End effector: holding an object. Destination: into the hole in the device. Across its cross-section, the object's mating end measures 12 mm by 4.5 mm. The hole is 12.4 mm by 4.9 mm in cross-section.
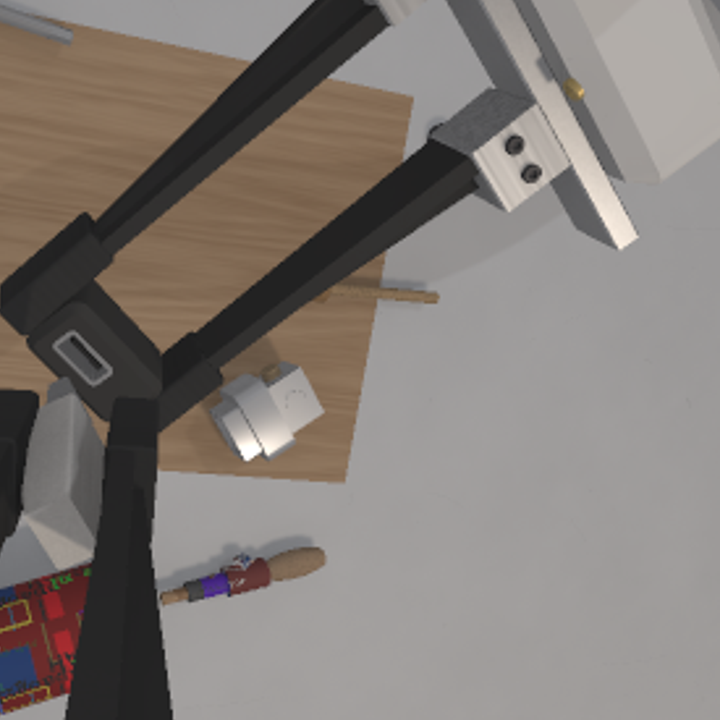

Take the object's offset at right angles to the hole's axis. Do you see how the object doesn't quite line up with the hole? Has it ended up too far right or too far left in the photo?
It's ended up too far left.

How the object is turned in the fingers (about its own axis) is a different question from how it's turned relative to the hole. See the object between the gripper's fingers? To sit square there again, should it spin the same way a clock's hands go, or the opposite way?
It should spin the same way as a clock's hands, by 29°.

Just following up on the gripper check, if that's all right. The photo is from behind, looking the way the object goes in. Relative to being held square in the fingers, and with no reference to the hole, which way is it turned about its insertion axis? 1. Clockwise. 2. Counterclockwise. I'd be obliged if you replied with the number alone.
2

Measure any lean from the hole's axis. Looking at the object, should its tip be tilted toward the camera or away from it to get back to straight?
toward

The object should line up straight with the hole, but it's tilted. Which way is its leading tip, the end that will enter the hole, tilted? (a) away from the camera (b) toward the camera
a

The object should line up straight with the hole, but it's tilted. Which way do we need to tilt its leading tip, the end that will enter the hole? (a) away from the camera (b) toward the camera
b

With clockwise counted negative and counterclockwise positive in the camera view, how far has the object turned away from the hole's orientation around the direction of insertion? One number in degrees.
-14°

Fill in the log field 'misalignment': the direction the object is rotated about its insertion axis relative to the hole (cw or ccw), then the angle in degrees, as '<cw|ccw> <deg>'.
cw 14

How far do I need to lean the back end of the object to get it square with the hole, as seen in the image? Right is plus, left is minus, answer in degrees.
-3°

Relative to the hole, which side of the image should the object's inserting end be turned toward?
Right
